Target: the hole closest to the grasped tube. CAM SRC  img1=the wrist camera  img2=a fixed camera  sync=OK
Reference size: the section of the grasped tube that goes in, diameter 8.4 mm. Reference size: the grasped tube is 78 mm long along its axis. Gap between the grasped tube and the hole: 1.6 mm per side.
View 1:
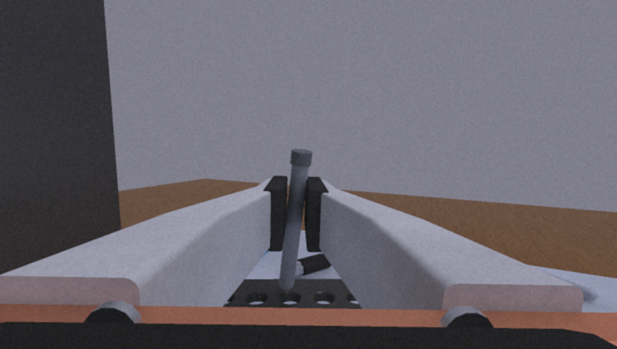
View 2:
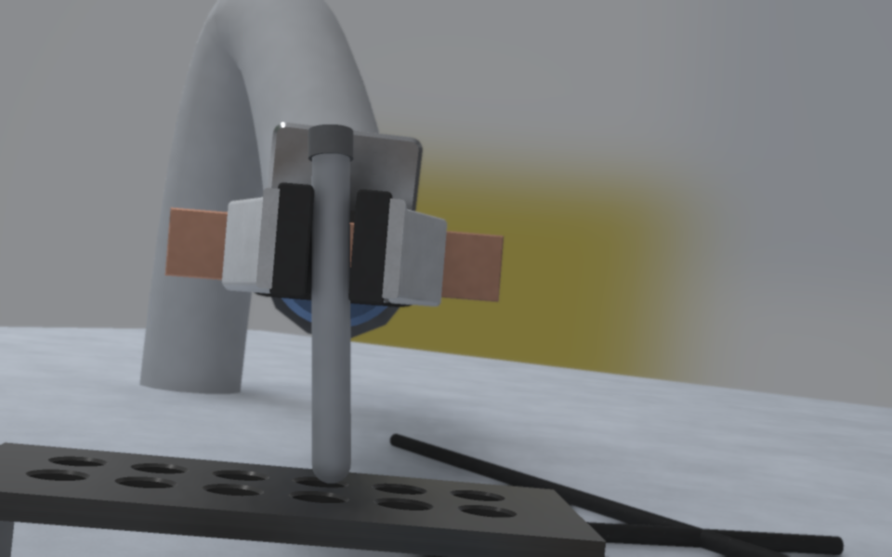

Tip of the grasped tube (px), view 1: (285,288)
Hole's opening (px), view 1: (290,297)
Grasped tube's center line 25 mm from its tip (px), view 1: (290,248)
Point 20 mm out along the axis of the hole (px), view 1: (290,262)
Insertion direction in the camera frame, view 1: [-0.01, 0.99, 0.13]
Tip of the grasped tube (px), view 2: (331,483)
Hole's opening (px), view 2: (319,496)
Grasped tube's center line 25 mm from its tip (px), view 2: (331,365)
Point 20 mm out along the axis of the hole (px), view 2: (328,404)
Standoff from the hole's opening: 3.7 mm
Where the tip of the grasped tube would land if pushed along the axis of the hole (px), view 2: (329,500)
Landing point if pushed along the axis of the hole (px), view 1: (285,294)
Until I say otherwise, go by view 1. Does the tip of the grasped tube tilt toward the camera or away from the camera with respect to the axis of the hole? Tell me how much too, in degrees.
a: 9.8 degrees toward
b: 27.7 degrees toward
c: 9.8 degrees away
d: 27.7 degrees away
c
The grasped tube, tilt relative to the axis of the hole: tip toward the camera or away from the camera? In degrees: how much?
9.8 degrees away
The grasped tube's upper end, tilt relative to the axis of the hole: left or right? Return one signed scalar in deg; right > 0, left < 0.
5.7
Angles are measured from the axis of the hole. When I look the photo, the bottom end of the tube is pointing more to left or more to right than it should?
left
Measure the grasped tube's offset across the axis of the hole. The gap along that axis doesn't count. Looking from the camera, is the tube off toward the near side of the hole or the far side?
Far side
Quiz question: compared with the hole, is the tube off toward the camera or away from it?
Away from it
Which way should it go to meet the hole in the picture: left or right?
Right
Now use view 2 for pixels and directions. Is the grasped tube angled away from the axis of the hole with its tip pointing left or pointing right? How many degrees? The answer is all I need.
6.0 degrees right
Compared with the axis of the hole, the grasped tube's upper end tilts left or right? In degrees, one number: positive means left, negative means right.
6.0
